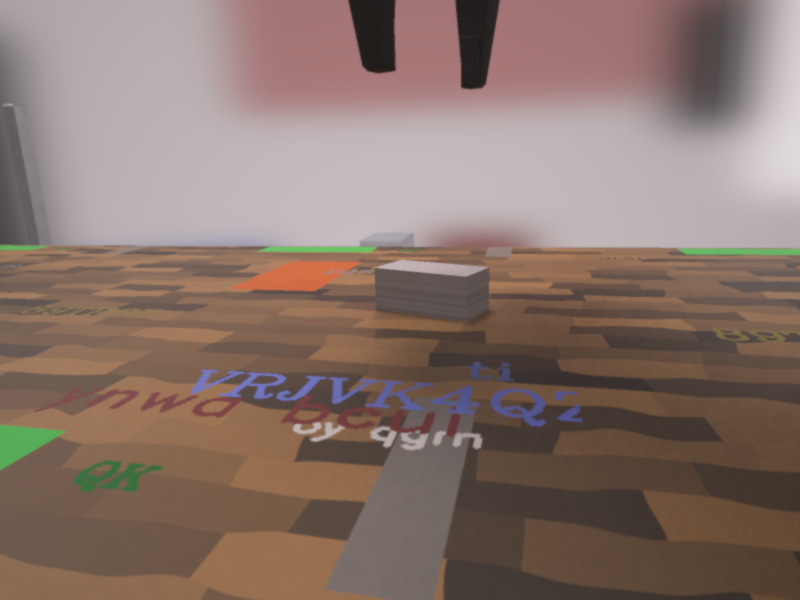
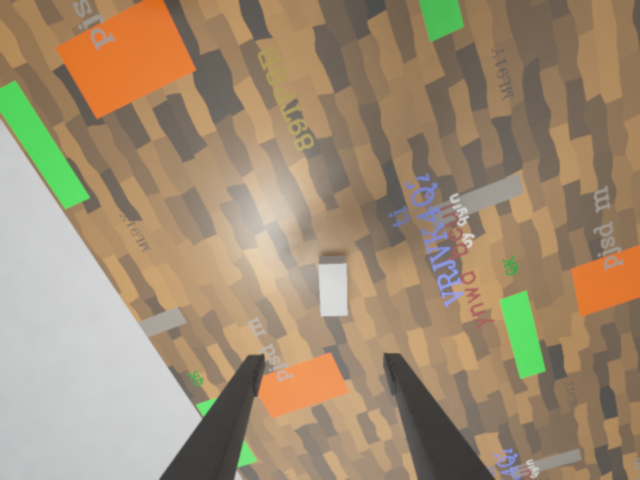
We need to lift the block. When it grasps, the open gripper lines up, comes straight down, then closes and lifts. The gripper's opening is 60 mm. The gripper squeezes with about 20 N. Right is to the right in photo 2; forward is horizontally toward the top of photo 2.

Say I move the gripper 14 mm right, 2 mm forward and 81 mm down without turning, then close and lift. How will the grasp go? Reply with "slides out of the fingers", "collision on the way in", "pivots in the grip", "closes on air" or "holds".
holds
